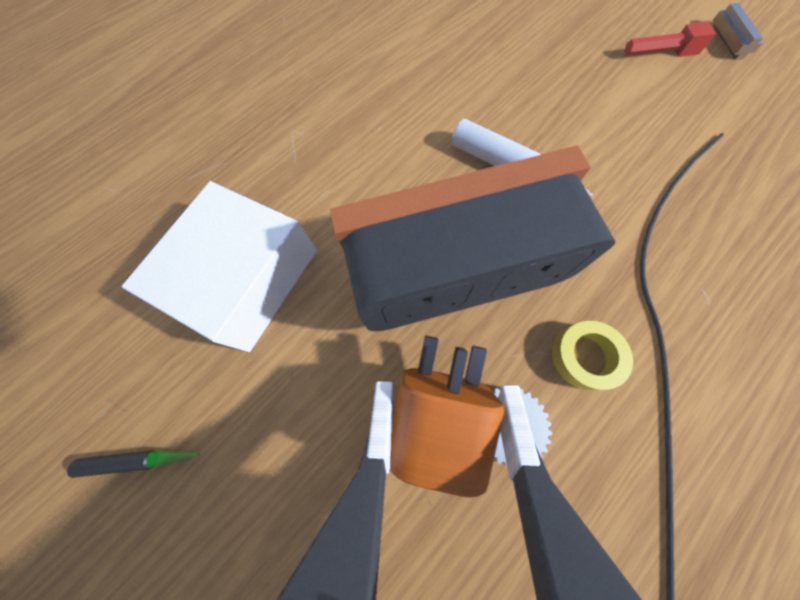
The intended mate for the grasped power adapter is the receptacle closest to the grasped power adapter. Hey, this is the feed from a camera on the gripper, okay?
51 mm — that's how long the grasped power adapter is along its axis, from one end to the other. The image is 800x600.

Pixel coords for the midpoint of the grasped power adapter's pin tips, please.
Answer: [458, 345]
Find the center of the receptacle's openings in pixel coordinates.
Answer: [426, 305]
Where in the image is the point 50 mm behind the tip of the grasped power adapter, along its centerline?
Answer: [434, 459]
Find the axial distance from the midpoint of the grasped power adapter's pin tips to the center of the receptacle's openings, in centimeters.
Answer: 2.09 cm
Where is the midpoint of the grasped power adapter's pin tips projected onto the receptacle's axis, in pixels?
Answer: [440, 350]
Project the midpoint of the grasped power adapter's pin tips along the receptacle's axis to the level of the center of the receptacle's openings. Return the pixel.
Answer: [443, 300]
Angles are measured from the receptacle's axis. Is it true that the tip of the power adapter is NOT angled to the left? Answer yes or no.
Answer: yes
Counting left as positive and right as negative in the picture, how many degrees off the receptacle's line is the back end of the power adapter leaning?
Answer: 30°
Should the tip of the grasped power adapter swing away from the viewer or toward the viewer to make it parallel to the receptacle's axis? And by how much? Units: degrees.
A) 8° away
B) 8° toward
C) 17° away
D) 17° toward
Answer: C
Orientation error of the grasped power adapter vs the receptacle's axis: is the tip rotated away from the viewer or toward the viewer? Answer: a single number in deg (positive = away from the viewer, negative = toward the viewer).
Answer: -17
